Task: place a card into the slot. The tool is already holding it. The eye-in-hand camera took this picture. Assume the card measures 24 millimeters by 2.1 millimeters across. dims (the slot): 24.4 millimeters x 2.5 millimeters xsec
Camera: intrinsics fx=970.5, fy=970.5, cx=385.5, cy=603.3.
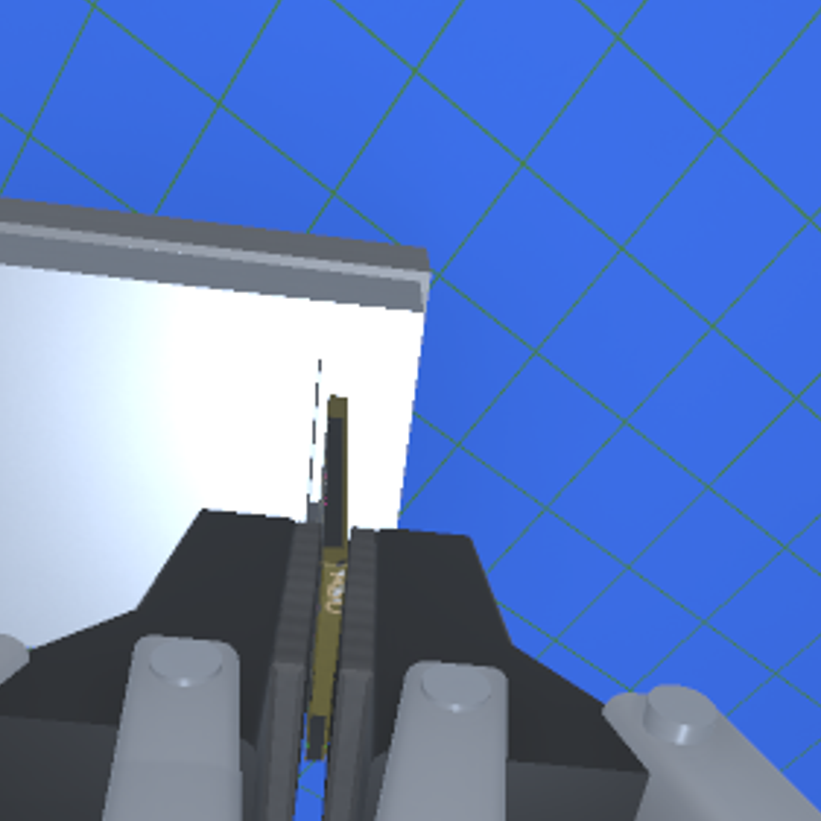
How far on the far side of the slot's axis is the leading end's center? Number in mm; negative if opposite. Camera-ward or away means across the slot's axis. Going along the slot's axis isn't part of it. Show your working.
Leading end at [329, 488], slot at [320, 456]
Gap along the axis ≈ 7.5 mm
Pushed straight in, it lands at [332, 463]
Its miss has a component of 4.6 px further from the camera
Scale that way ≈ 7.54 px/mm
Offset = 4.6 / 7.54 = 0.6 mm
Answer: 0.6
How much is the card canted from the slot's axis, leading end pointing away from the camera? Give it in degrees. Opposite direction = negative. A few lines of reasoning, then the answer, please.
Leading end at [329, 488]
30 mm back along its center line: [324, 657]
If it were straight, that would be at [312, 626]
The difference has a component of 30.0 px further from the camera
At about 9.11 px/mm, that's 30.0 / 9.11 = 3.3 mm
Its tail end leans asin(3.3 / 30) = 6° that way, so its leading end points nearer to the camera
Answer: -6
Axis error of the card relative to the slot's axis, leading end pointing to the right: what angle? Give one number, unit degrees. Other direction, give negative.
-3
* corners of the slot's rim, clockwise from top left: [318, 358], [340, 360], [323, 545], [303, 543]
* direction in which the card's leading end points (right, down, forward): [-0.03, -0.61, 0.79]
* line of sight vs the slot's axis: 23 degrees
